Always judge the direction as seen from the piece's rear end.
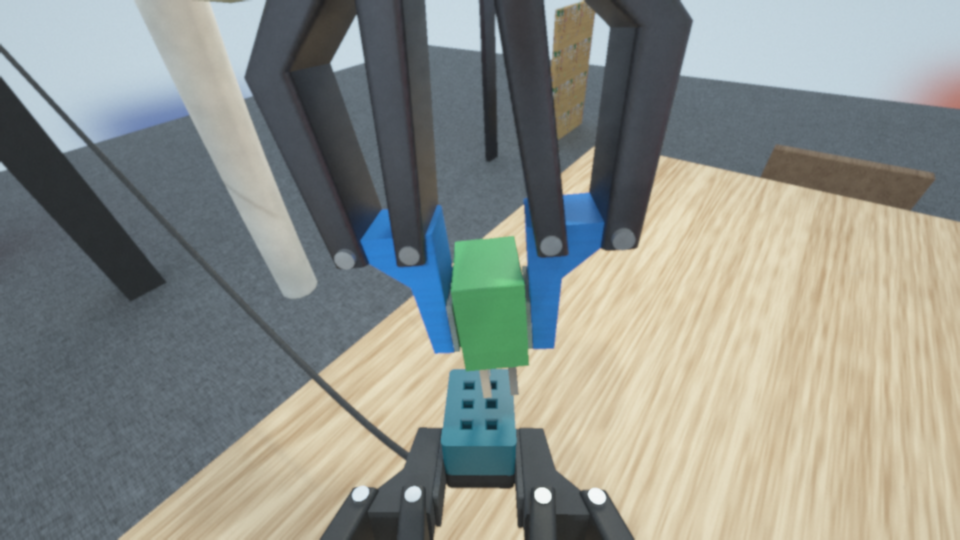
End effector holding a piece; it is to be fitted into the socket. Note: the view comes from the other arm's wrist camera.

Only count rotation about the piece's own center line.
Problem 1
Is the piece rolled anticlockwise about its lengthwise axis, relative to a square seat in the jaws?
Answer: Yes
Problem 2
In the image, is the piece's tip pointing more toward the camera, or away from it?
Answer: Away
